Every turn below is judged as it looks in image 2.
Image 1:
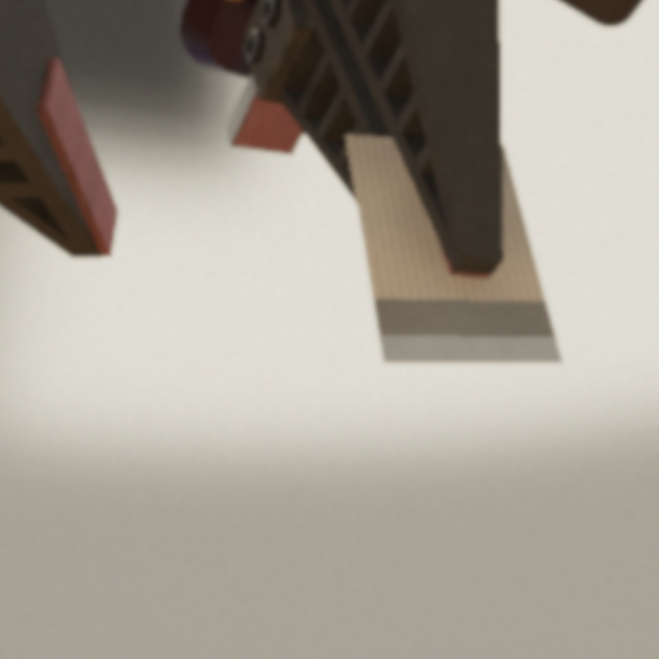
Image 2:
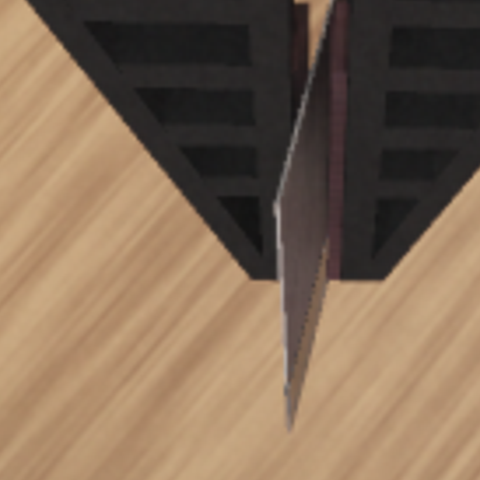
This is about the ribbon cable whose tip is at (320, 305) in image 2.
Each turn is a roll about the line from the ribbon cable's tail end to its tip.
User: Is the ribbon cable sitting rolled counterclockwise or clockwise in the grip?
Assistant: clockwise

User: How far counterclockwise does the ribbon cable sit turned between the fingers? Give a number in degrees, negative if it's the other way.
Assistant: -12
